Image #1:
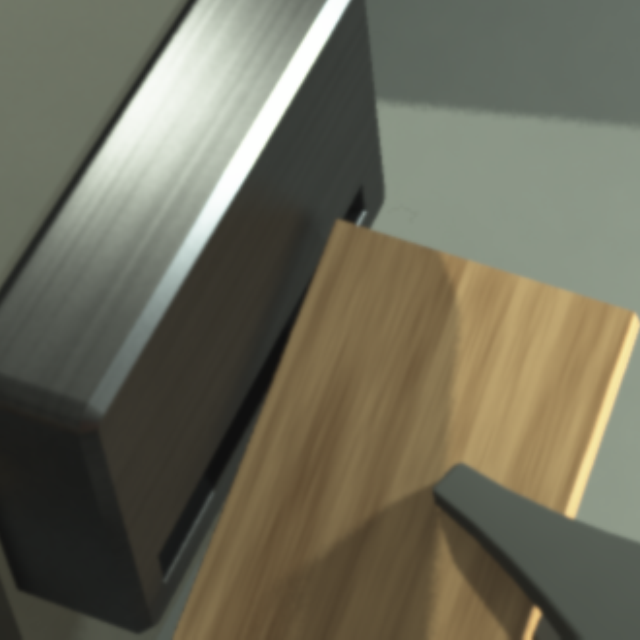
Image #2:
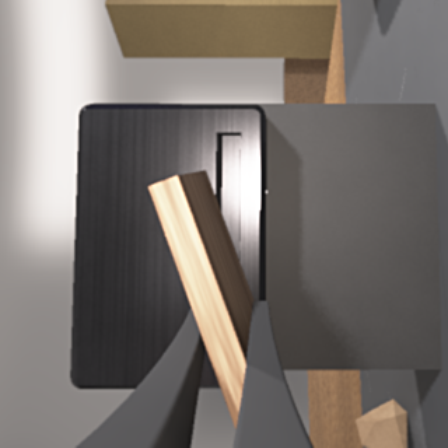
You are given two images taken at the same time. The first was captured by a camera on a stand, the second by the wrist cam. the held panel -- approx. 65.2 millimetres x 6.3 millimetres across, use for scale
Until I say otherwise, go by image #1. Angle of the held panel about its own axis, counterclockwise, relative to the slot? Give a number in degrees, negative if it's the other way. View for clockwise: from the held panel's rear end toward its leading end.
21
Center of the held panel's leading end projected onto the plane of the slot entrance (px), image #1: (242, 434)
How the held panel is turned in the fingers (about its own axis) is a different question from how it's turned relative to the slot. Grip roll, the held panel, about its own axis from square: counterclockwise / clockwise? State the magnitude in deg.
Counterclockwise, 21°
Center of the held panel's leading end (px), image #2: (235, 283)
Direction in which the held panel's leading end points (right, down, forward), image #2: [-0.01, 0.08, 1.00]
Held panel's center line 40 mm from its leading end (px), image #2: (222, 328)
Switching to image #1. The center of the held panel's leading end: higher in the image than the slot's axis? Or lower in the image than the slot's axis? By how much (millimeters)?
Lower, 9.4 mm
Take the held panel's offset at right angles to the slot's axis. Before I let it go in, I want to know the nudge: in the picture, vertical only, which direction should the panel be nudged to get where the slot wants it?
Up
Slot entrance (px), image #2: (227, 248)
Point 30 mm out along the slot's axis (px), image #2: (216, 270)
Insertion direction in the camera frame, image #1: [-0.93, -0.25, 0.26]
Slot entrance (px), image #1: (269, 371)
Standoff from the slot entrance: 2.2 mm
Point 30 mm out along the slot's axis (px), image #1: (464, 436)
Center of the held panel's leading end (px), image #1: (256, 439)
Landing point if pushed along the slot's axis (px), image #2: (236, 281)
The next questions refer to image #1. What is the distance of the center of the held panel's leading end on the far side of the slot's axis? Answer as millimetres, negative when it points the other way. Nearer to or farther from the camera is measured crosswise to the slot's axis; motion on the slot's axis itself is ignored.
-2.1
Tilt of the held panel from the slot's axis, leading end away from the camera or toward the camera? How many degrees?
0°
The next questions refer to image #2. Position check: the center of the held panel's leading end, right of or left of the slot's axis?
Right
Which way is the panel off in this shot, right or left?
It's off to the right.
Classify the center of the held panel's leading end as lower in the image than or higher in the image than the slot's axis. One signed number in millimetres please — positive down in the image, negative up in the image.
9.2
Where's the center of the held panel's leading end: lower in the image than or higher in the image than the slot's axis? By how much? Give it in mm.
Lower, 9.2 mm
